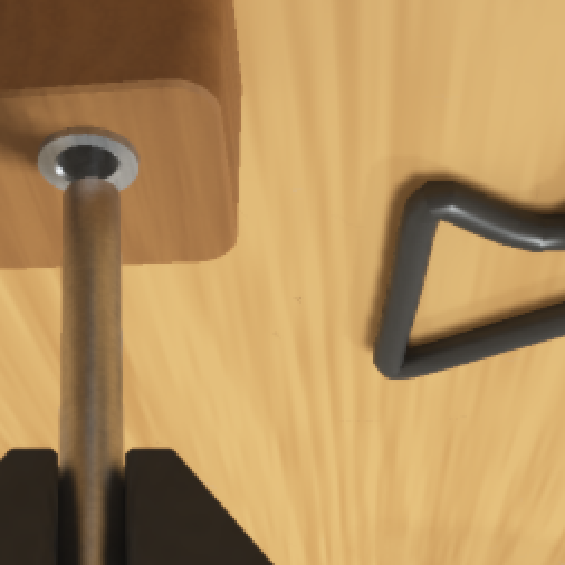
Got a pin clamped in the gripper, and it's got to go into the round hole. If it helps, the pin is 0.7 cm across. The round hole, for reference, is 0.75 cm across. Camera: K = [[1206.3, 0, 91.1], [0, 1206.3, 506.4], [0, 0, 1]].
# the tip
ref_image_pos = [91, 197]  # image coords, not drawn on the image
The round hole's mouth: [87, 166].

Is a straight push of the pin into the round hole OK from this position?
Not yet. Swing the pin's rear end 3.4° left and 8.8° to the far side, pivoting on its tip. Move the pin 0.7 mm left and 0.8 mm to the near side. Then guide it straight in.
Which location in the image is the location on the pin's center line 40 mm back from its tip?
[91, 483]
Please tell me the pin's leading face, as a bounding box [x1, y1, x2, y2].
[63, 177, 120, 217]
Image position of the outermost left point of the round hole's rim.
[57, 163]
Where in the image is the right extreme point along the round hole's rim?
[118, 168]
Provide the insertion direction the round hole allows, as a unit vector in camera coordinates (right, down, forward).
[0.07, -0.94, 0.33]
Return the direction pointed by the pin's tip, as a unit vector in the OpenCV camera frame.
[0.00, -0.88, 0.47]
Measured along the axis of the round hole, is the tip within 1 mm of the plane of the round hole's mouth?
No
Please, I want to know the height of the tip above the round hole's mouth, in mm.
3.9 mm
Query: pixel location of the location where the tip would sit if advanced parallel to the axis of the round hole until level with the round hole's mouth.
[93, 170]
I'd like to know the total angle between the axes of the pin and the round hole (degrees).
9.4°
